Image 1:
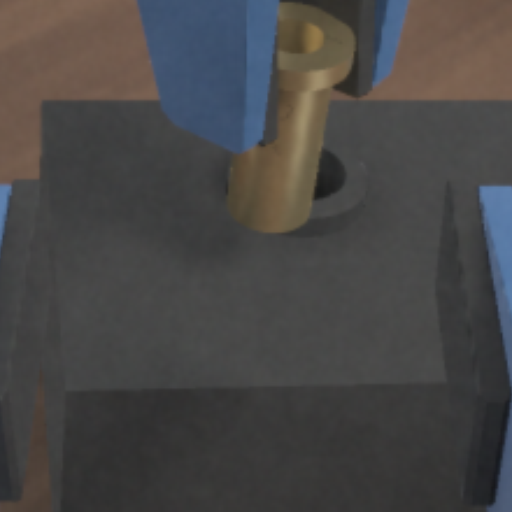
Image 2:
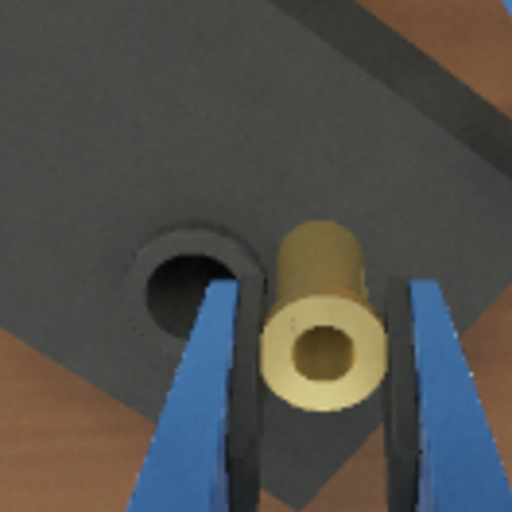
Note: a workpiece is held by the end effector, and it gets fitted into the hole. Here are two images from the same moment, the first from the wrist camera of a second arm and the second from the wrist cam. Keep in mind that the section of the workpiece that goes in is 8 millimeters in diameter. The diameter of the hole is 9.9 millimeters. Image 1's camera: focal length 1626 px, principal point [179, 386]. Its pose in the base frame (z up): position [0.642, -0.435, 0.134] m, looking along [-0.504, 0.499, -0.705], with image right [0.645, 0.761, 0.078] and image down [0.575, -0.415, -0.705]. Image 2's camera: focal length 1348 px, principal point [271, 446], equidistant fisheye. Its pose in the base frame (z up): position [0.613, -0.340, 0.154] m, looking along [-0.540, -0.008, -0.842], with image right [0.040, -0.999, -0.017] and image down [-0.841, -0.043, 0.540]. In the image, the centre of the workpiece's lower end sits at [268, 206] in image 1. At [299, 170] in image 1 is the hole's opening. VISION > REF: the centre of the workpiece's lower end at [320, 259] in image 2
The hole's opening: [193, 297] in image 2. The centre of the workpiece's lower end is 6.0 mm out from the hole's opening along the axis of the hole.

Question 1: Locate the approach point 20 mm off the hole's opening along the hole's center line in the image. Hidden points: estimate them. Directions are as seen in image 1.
[326, 1]
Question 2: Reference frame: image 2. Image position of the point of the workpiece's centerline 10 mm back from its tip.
[321, 306]
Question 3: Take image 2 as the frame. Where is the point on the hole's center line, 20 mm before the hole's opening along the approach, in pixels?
[178, 398]
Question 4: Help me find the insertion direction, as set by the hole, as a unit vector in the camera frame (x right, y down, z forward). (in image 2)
[0.02, -0.54, 0.84]
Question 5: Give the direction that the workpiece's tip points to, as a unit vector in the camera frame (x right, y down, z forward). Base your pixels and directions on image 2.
[0.02, -0.54, 0.84]
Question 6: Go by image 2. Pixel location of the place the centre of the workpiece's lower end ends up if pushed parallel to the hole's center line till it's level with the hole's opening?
[319, 233]
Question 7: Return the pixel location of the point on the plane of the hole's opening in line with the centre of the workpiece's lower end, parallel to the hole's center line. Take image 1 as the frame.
[261, 254]
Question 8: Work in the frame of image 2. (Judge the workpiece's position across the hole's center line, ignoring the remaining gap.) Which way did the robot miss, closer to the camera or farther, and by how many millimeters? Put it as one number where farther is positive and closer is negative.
-7.9 mm
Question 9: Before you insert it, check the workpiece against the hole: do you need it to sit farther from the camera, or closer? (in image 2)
Farther
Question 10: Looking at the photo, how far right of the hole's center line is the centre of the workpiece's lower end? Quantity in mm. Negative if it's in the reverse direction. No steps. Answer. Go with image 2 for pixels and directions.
12.1
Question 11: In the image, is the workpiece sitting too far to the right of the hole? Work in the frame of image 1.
No
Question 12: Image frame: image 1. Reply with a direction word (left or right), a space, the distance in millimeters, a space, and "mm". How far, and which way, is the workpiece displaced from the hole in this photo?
left 2.4 mm
